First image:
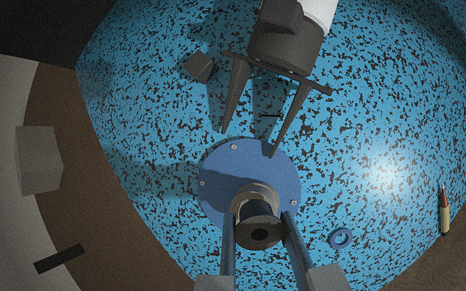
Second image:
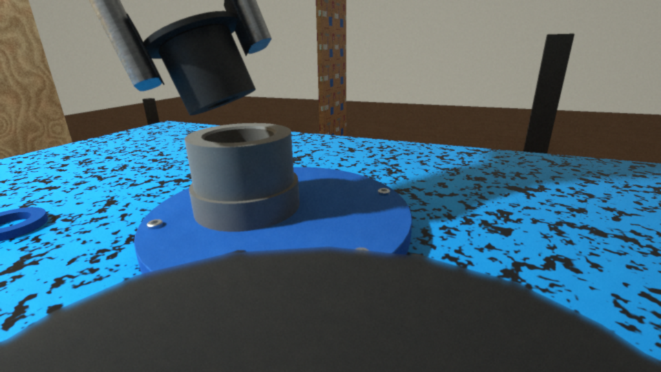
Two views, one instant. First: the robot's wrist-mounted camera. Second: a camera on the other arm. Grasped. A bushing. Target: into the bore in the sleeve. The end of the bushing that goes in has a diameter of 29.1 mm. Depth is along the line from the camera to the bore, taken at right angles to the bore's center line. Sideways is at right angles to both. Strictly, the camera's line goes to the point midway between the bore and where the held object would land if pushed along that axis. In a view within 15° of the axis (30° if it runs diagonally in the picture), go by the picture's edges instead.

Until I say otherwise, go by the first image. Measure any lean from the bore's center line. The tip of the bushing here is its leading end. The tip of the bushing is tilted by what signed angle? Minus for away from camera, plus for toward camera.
+8°

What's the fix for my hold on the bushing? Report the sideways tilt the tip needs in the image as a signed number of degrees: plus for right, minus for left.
20°

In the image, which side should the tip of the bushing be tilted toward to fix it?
Right

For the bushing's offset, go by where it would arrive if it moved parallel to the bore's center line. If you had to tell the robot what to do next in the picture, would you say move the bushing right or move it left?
I'd say move it left.

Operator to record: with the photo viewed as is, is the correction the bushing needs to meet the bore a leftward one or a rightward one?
Leftward

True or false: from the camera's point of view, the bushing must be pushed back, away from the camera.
True
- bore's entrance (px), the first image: [251, 214]
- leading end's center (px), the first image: [255, 212]
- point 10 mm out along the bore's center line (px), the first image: [249, 218]
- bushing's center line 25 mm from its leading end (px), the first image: [259, 231]
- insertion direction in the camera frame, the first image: [0.28, -0.04, 0.96]
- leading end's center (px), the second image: [223, 102]
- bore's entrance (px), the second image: [239, 133]
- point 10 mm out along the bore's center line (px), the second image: [237, 111]
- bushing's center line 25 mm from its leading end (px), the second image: [195, 42]
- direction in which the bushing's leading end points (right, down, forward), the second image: [0.37, 0.90, 0.24]
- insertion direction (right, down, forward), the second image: [0.02, 0.93, 0.37]
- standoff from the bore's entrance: 15.9 mm
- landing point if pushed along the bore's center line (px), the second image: [228, 139]
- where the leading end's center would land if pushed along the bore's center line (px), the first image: [258, 206]

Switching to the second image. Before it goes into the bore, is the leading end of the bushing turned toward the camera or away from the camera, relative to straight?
toward

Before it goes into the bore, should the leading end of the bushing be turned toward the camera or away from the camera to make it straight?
away

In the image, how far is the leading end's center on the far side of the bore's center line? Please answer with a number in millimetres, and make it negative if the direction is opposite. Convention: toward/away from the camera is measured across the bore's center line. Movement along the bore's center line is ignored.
-9.9

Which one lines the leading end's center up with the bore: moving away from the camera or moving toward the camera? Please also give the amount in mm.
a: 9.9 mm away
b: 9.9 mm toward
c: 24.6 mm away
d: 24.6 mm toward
a

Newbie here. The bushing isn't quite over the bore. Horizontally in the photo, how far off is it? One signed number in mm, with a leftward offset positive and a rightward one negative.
+5.2 mm

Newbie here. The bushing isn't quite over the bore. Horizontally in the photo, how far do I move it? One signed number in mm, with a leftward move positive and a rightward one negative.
-5.2 mm
